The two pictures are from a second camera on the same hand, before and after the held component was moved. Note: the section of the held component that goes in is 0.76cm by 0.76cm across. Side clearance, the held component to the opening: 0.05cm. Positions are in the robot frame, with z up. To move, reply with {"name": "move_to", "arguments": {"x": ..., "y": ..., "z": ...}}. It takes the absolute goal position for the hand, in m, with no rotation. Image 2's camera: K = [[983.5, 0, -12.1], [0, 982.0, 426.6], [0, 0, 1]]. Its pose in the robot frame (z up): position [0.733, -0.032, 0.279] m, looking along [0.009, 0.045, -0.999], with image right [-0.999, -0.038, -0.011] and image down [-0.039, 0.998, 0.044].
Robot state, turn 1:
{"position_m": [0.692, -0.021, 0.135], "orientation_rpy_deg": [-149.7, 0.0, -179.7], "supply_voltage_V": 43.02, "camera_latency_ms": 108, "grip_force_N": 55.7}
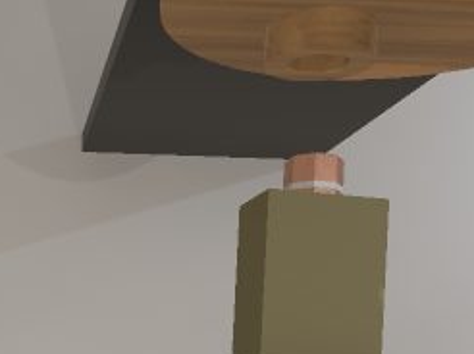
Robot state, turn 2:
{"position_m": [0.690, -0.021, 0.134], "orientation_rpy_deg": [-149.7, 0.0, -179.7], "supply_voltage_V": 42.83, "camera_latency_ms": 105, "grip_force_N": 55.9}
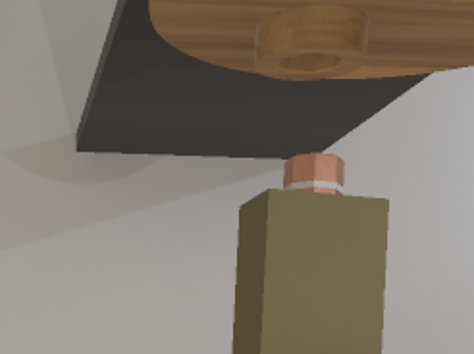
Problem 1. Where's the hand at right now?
[0.690, -0.021, 0.134]
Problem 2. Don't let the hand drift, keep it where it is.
{"name": "move_to", "arguments": {"x": 0.690, "y": -0.021, "z": 0.134}}
